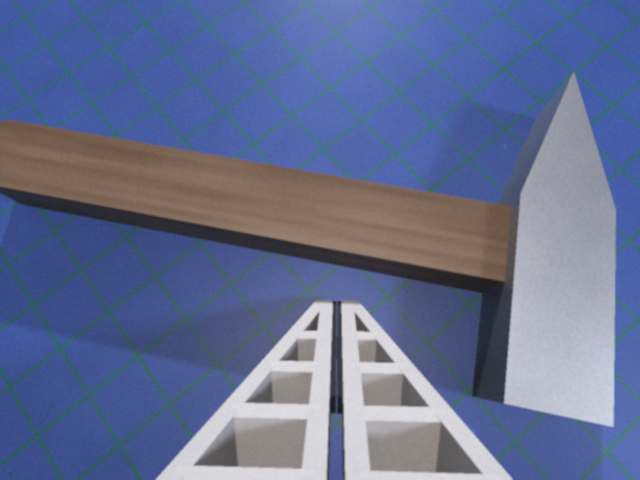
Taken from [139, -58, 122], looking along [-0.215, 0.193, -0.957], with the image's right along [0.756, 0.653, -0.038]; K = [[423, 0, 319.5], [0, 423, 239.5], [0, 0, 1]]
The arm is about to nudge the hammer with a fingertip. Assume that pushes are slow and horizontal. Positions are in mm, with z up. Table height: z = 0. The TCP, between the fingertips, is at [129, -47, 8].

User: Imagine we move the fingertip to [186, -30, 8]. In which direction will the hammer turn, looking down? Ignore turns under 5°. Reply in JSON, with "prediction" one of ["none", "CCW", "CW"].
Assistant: {"prediction": "CCW"}

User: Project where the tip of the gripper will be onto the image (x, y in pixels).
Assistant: [553, 404]
